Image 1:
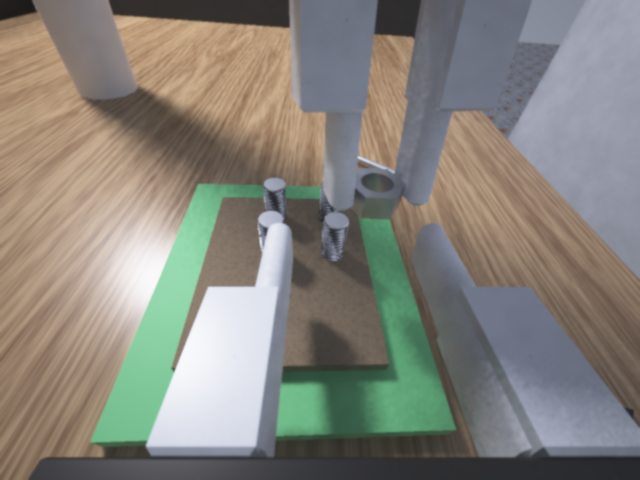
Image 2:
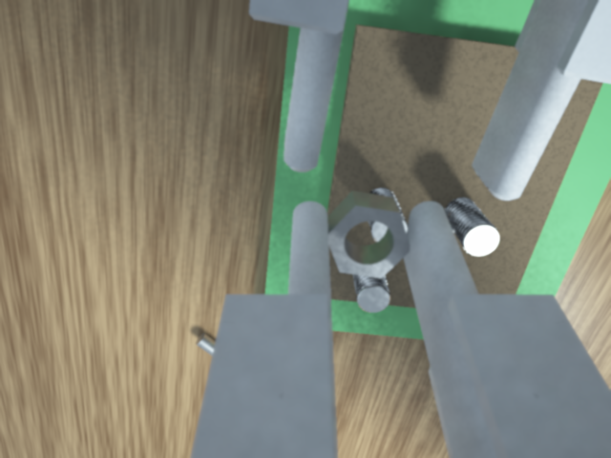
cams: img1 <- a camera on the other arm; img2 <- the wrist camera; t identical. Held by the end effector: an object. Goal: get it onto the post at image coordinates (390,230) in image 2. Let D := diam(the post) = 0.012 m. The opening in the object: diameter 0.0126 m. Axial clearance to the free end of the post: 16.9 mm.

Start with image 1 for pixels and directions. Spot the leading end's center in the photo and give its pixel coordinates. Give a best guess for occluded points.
(372, 203)

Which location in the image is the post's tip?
(336, 219)

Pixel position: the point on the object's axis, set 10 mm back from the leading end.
(377, 182)

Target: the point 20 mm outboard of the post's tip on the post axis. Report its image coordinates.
(341, 183)

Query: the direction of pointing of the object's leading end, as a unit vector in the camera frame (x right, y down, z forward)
[-0.06, 0.69, 0.72]

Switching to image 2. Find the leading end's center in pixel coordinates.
(364, 225)

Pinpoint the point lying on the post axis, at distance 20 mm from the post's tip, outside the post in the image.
(401, 263)

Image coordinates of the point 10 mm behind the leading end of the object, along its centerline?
(368, 243)

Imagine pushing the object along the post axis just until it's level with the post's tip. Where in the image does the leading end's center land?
(358, 201)

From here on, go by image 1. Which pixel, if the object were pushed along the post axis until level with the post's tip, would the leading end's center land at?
(364, 233)

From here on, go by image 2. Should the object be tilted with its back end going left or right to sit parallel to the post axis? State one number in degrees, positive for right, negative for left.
0

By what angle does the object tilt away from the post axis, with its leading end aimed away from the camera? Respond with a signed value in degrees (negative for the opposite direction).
0

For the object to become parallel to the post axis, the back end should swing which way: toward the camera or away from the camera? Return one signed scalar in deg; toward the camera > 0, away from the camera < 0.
0

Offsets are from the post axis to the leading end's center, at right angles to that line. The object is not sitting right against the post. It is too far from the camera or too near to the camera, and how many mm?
Too near to the camera, by 13.1 mm.

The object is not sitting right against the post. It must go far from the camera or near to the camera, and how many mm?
Far from the camera, by 13.1 mm.

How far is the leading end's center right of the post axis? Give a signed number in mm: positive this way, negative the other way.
-6.7

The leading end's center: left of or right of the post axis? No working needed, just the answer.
Left
